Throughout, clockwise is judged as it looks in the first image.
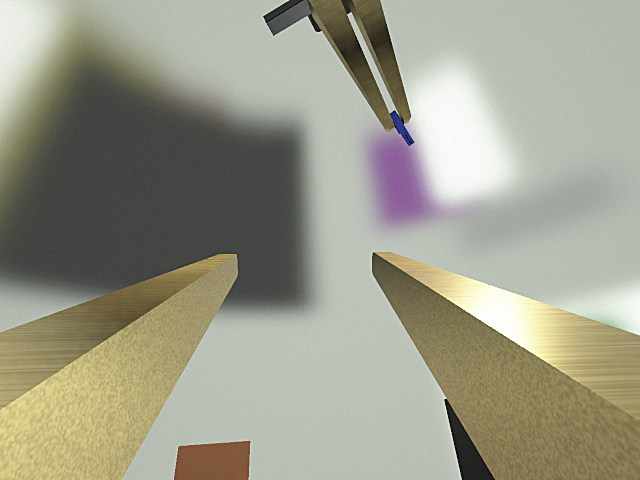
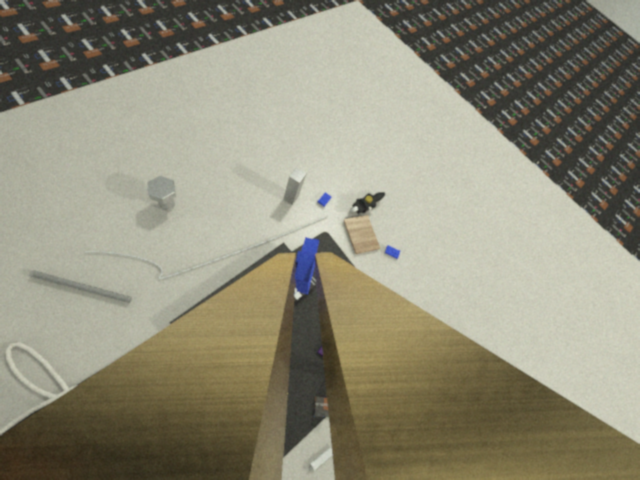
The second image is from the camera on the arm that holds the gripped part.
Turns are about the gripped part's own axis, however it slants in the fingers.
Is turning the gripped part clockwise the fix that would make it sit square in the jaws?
yes

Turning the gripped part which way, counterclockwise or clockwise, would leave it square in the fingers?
clockwise
